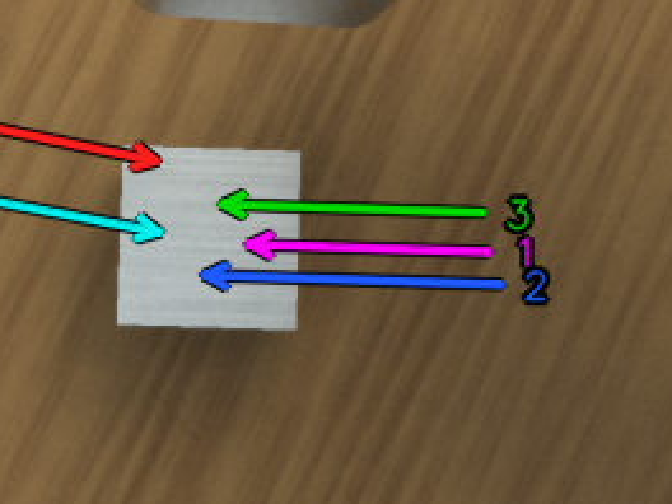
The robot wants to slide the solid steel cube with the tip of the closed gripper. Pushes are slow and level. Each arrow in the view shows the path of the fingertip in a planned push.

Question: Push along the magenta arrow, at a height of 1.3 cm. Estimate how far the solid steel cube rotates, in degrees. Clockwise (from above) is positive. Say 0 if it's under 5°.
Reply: 0
